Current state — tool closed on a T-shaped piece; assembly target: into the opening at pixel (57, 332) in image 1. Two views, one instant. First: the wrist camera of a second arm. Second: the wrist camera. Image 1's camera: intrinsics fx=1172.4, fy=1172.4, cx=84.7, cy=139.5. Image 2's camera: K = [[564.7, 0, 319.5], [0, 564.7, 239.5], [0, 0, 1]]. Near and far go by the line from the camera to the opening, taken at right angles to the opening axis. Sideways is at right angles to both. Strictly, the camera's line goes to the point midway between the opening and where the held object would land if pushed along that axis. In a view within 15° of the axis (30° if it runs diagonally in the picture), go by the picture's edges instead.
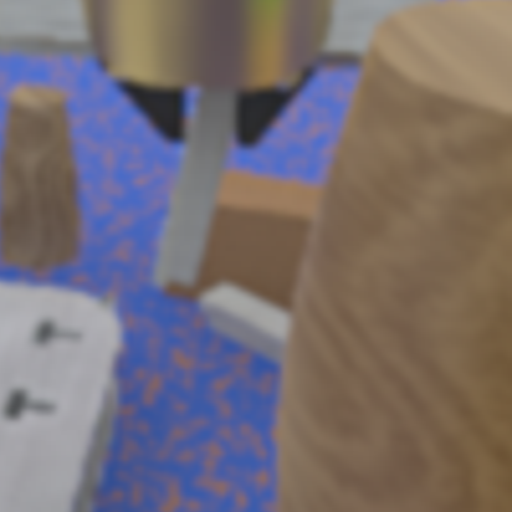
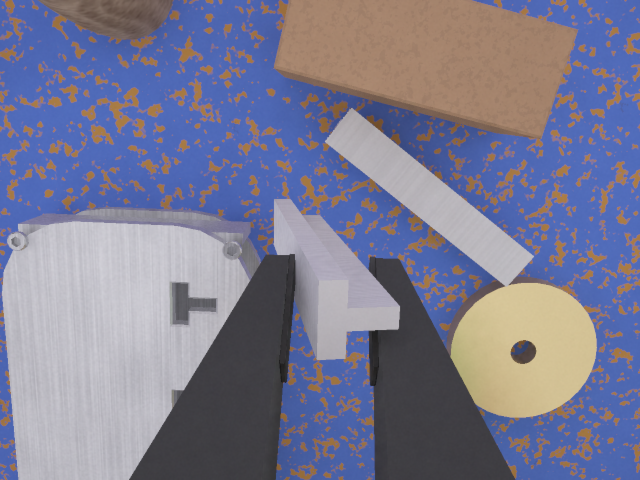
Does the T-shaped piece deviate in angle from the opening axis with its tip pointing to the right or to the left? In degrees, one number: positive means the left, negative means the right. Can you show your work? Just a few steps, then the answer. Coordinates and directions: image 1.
Tip at (173, 277)
50 mm back along its center line: (217, 106)
If it were straight, that would be at (180, 100)
The difference has a component of 36.4 px to the right
At about 4.11 px/mm, that's 36.4 / 4.11 = 8.9 mm
Its rear end leans asin(8.9 / 50) = 10° that way, so its tip points to the left
=> +10
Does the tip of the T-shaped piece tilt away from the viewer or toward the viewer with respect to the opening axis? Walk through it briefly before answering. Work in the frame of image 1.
If it were straight, the T-shaped piece would be seen about 60° from end-on
It's seen about 59° from end-on
Its rear end leans 60 - 59 = 1° toward the viewer, so its tip points away from the viewer
=> Away
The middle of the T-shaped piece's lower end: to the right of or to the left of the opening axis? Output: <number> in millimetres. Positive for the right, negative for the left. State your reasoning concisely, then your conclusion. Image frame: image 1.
Tip at (173, 277), opening at (57, 332)
Gap along the axis ≈ 4.8 mm
Pushed straight in, it lands at (172, 293)
Its miss has a component of 114.1 px to the right
Scale that way ≈ 3.91 px/mm
Offset = 114.1 / 3.91 = 29.2 mm
=> +29.2
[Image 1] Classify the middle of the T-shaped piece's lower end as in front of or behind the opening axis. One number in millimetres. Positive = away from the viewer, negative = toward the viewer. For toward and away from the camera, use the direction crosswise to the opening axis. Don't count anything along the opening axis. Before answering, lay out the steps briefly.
Image 1: tip at (173, 277), opening at (57, 332)
Image 2: tip at (296, 221), opening at (193, 305)
Let g be the gap along the axis, d the offset away from image 1's camera, and s the offset to the right in image 1
s ≈ 29.2 mm
In image 1 it looks 13.9 mm out along the axis: 0.84 g + 0.54 d - 0.03 s = 13.9
In image 2 it looks -29.5 mm out along the axis: 0.4 g - 0.69 d - 0.6 s = -29.5
Solving: g = 4.7 mm, d = 20.1 mm
=> +20.1
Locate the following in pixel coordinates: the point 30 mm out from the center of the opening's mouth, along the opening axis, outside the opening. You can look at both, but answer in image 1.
(57, 225)
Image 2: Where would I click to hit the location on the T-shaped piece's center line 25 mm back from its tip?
(313, 247)
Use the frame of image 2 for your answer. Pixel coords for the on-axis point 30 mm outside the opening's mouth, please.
(159, 354)
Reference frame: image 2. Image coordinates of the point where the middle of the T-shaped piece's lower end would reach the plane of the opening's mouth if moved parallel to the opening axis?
(297, 217)
